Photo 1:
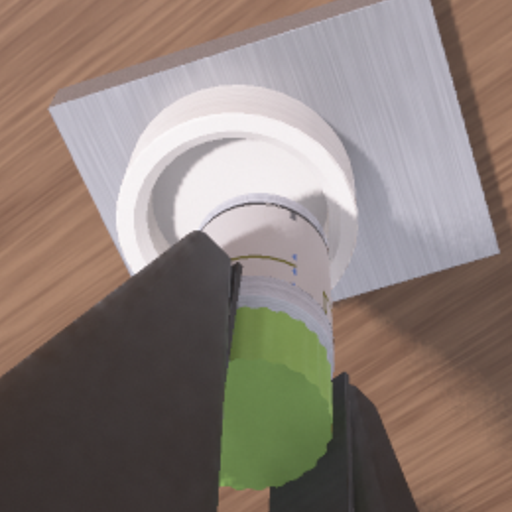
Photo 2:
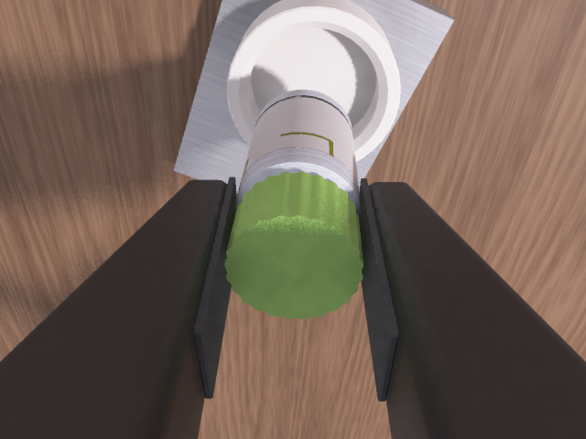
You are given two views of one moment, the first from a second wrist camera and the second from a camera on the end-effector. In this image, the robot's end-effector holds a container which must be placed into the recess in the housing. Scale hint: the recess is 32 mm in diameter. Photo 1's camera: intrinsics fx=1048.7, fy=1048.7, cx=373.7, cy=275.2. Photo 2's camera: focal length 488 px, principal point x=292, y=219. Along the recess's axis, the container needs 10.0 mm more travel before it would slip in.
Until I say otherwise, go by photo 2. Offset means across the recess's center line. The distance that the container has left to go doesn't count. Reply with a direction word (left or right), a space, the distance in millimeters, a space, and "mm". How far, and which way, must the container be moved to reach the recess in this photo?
right 1.7 mm
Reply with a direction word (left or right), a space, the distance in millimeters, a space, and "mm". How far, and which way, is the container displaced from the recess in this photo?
left 1.7 mm
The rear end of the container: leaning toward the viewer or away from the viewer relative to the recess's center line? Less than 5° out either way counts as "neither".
neither
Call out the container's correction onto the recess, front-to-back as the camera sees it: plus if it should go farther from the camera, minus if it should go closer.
-4.2 mm
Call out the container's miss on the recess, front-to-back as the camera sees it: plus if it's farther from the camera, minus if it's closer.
+4.2 mm
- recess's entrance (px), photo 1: x=238, y=227
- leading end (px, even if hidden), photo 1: x=261, y=248
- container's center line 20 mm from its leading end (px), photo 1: x=257, y=311
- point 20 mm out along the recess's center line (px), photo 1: x=231, y=285
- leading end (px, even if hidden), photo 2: x=303, y=132
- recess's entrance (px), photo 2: x=312, y=98
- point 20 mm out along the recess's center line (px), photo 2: x=311, y=135
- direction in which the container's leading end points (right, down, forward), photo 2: [0.05, -0.59, 0.81]
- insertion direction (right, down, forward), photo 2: [0.05, -0.59, 0.81]
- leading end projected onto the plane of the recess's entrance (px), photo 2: x=304, y=114
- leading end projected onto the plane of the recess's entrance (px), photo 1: x=263, y=220
